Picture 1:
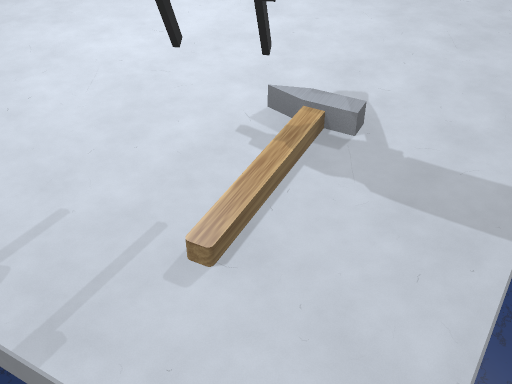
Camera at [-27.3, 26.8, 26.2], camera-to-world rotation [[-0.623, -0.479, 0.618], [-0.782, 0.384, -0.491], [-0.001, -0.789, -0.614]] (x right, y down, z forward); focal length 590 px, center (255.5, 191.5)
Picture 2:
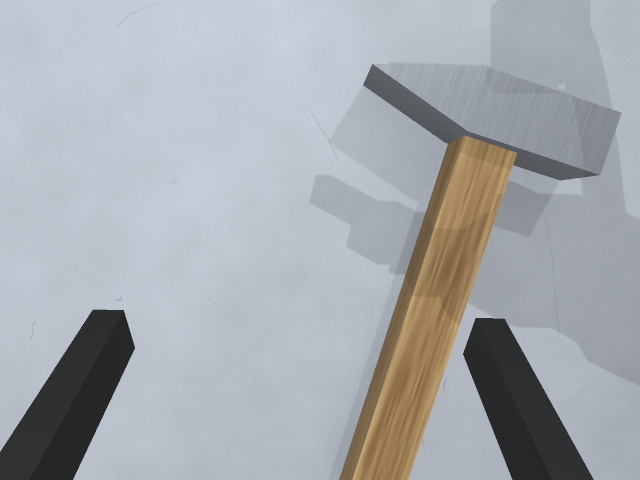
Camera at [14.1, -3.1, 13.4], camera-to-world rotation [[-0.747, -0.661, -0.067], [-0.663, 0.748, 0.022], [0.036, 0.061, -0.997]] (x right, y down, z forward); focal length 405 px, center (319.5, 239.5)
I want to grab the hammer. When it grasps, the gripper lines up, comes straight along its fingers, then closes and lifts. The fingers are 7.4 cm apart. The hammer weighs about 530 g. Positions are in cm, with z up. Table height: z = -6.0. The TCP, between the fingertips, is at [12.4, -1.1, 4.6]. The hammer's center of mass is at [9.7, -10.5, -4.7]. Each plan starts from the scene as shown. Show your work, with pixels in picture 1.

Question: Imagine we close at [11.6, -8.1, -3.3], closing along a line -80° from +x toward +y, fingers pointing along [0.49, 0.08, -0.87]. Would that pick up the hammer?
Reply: Open fingertips: [261, 118] and [308, 91]
Their height above the table: 2.7 cm
Way in: a finger hits the hammer at [317, 91].
Answer: No

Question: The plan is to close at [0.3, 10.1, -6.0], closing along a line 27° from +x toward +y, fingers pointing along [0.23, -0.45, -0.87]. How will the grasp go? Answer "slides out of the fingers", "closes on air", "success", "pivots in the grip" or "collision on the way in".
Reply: Open fingertips: [160, 253] and [245, 281]
Their height above the table: 0.0 cm
Way in: a finger hits the table at [242, 287].
Answer: collision on the way in

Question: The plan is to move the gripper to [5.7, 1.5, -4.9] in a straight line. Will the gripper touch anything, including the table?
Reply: Path of the gripper's tip: [221, 46] to [246, 180]
Height above the table: 10.6 cm to 1.1 cm
Nothing is in the way.
Answer: No.
